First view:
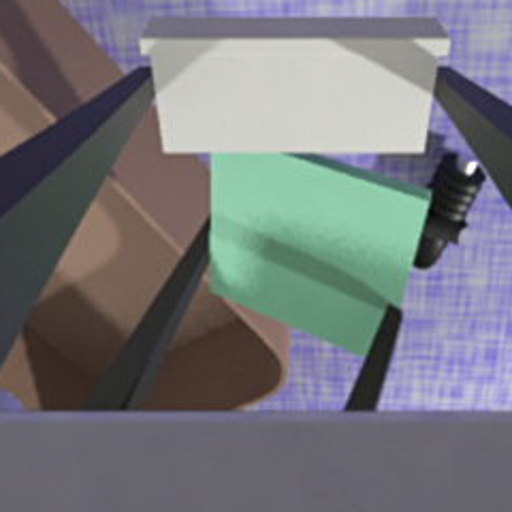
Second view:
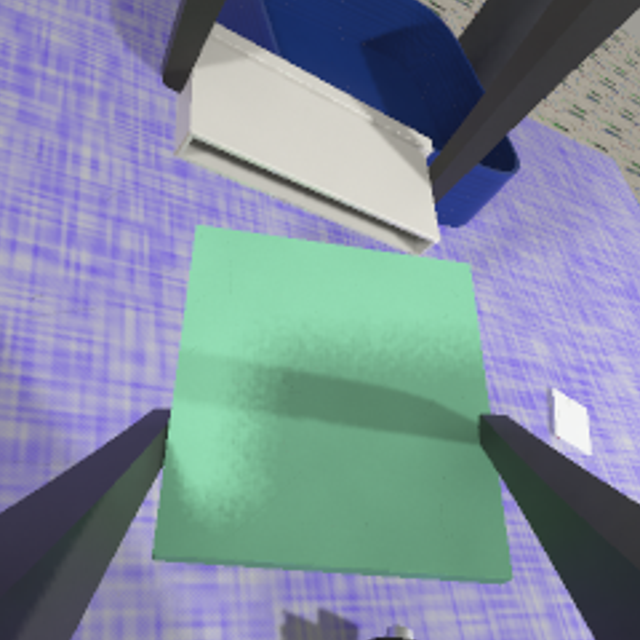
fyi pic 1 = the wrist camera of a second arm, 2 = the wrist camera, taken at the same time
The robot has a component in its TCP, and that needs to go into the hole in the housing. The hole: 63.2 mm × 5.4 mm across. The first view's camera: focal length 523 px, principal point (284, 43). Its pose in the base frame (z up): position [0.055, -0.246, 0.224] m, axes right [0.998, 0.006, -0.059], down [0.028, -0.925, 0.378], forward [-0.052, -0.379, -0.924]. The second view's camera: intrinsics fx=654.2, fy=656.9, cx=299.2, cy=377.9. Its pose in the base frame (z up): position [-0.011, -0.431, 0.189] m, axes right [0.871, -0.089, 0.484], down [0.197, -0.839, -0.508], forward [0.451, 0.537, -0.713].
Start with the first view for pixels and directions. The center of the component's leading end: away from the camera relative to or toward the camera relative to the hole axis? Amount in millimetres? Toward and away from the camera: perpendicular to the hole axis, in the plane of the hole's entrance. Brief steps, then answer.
The first view: leading end at (316, 158), hole at (293, 143)
The second view: leading end at (335, 250), hole at (319, 203)
Let g be the gap along the axis, d the offset away from the first view's camera, and s the offset to the right in the first view
s ≈ 6.1 mm
In the first view it looks 4.0 mm out along the axis: 0.78 g - 0.63 d + 0.02 s = 4.0
In the second view it looks 10.5 mm out along the axis: 0.74 g + 0.56 d + 0.38 s = 10.5
Solving: g = 8.1 mm, d = 3.9 mm
So: 3.9 mm away

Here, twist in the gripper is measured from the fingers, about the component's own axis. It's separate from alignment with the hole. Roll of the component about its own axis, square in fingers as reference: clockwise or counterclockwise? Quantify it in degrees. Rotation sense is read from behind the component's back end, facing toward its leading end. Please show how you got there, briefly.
Across its leading end, its midline runs from (215, 125) to (430, 195)
Square in the fingers, that would run from (227, 115) to (424, 211)
So it's rolled about 11° clockwise
So: 11 degrees clockwise

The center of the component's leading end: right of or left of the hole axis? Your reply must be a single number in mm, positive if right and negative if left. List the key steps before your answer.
Leading end at (316, 158), hole at (293, 143)
Gap along the axis ≈ 8.1 mm
Pushed straight in, it lands at (316, 134)
Its miss has a component of 23.2 px right
Scale that way ≈ 3.81 px/mm
Offset = 23.2 / 3.81 = 6.1 mm
So: 6.1

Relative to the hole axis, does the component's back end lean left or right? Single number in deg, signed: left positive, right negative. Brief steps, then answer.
Leading end at (316, 158)
50 mm back along its center line: (299, 280)
If it were straight, that would be at (311, 280)
The difference has a component of 11.6 px left
At about 3.15 px/mm, that's 11.6 / 3.15 = 3.7 mm
Its back end leans asin(3.7 / 50) = 4° that way, so its leading end points right
So: 4

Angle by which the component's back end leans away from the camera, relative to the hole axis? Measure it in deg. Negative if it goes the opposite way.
0

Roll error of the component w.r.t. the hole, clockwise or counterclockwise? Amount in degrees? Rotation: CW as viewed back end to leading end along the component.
22 degrees counterclockwise

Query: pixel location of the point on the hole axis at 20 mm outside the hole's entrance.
(292, 200)

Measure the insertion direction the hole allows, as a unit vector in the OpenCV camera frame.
[0.00, -0.88, -0.47]

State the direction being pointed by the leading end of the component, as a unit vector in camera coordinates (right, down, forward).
[0.07, -0.88, -0.47]

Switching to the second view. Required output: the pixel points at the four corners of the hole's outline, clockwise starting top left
(193, 137), (433, 242), (418, 254), (181, 155)

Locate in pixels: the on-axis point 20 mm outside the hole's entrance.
(324, 277)

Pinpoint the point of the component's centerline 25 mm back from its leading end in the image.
(335, 344)

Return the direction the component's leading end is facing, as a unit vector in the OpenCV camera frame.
[0.02, -0.87, 0.50]

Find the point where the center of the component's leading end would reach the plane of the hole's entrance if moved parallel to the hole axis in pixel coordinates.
(332, 222)

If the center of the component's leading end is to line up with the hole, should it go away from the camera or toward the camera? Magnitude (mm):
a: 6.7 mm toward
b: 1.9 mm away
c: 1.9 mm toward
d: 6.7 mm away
a

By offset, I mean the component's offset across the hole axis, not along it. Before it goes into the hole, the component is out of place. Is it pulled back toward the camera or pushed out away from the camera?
Pushed out
